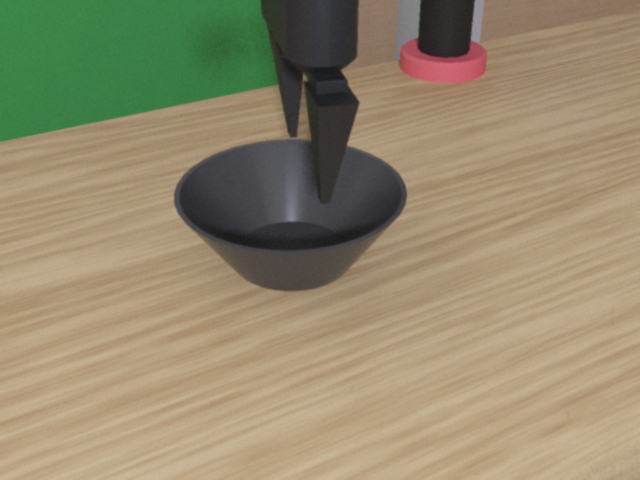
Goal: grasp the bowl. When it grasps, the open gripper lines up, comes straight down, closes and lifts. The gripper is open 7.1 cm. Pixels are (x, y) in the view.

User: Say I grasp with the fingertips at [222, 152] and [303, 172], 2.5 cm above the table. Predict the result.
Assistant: A finger hits the bowl on the way in.
